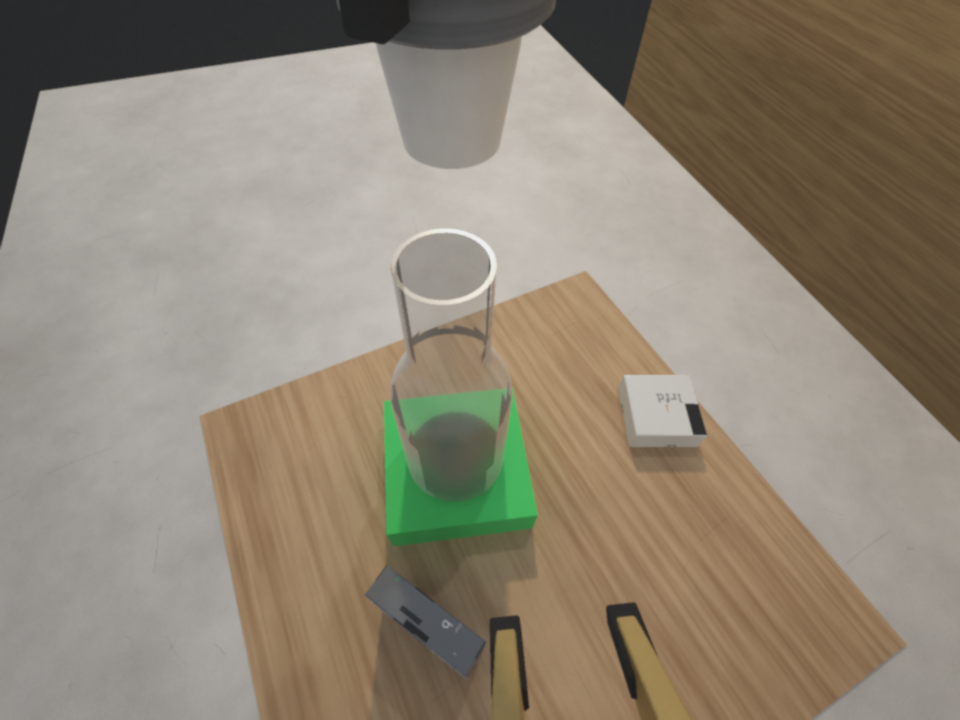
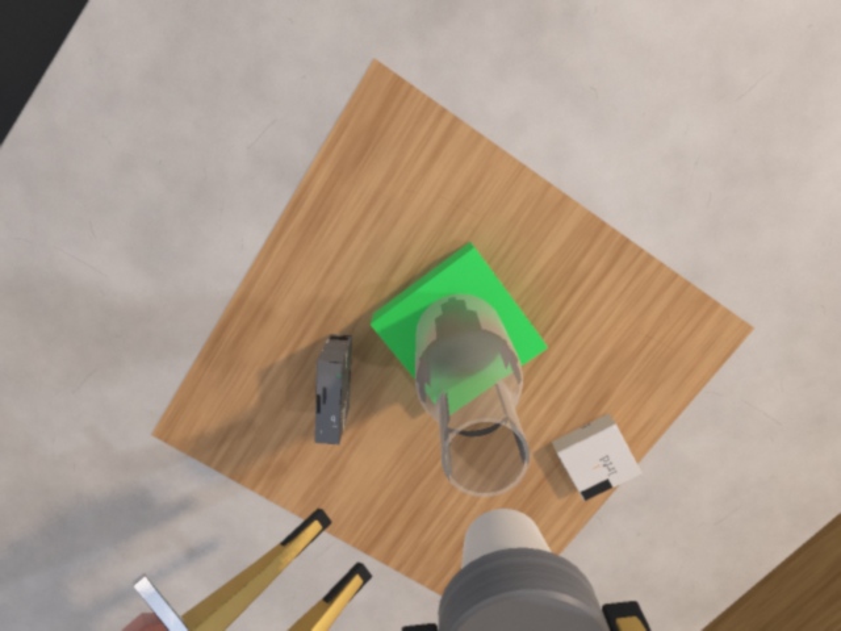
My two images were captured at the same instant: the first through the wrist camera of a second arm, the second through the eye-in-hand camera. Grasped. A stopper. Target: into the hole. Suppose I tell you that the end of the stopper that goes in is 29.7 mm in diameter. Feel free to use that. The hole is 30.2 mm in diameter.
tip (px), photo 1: [452, 139]
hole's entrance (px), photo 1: [443, 264]
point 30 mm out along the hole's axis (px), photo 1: [438, 182]
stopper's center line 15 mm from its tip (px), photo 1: [449, 74]
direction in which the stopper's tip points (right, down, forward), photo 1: [-0.02, 0.56, 0.83]
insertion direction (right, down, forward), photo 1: [-0.02, 0.56, 0.83]
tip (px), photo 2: [502, 541]
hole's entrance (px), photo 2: [485, 458]
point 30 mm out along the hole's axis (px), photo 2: [495, 504]
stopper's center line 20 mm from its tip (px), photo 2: [512, 589]
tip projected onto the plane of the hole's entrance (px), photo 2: [486, 468]
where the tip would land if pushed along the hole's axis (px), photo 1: [456, 268]

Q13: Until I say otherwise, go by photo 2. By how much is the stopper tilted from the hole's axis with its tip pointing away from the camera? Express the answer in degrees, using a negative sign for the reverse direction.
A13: 0.0

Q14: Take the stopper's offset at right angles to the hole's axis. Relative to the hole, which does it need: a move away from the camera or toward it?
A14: toward

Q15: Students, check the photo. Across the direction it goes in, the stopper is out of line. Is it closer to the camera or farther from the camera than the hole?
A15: Farther
